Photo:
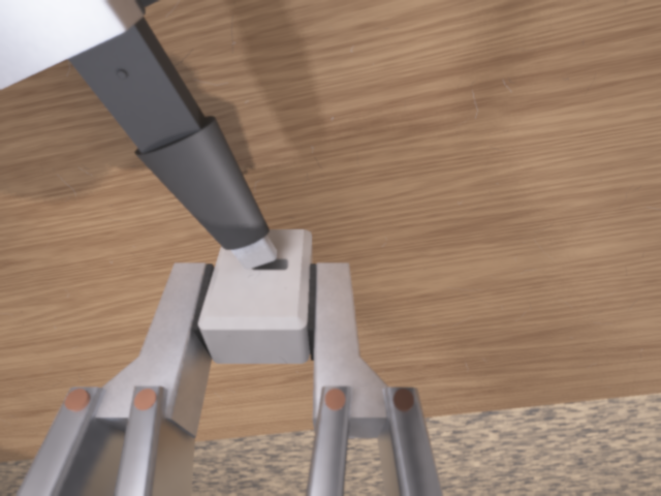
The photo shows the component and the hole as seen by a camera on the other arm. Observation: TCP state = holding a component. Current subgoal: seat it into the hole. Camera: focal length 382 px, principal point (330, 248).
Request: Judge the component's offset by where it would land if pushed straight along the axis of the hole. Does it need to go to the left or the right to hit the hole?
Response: right
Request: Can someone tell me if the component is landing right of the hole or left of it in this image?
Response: It's landing left of it.
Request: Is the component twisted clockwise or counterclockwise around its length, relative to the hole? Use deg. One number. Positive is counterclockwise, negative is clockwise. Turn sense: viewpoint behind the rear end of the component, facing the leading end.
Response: 5
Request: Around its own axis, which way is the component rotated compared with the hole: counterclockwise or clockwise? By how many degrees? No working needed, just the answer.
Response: counterclockwise, 5 degrees
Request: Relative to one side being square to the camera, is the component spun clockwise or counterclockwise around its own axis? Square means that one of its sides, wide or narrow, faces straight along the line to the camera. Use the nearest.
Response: clockwise
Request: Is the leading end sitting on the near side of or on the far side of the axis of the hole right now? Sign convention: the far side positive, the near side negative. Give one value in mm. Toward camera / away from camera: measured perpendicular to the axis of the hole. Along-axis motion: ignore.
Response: 0.6
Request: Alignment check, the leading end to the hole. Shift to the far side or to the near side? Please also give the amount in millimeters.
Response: near side, 0.6 mm
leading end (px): (261, 259)
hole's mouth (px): (270, 264)
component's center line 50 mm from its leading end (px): (143, 91)
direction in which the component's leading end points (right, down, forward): [0.34, 0.67, 0.66]
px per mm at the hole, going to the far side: 2.5
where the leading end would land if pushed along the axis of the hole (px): (261, 264)
